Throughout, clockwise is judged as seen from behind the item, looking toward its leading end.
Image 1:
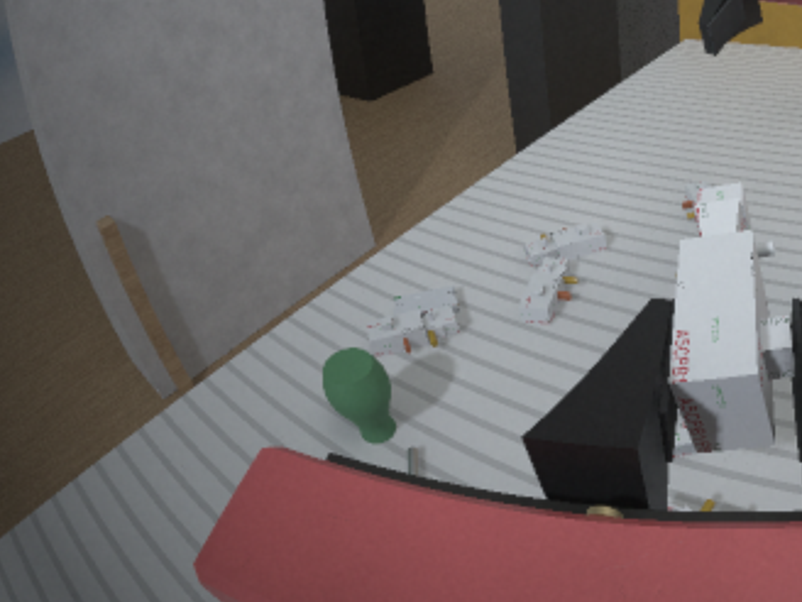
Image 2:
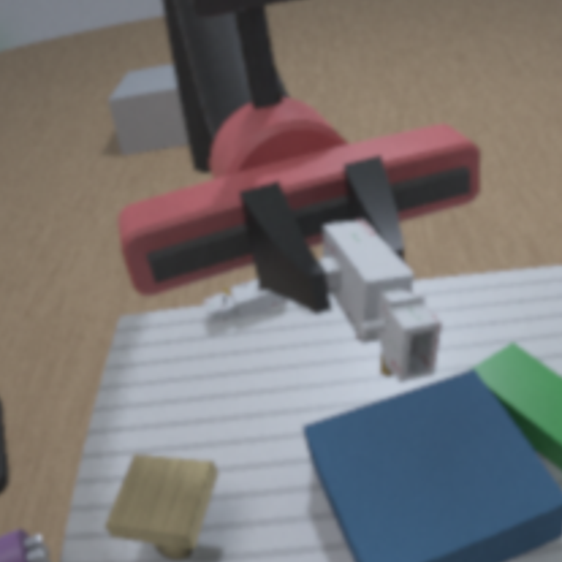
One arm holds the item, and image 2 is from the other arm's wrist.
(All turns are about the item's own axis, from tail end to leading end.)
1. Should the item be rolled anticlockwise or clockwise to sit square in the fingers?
Clockwise
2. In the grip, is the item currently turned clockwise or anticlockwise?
Anticlockwise
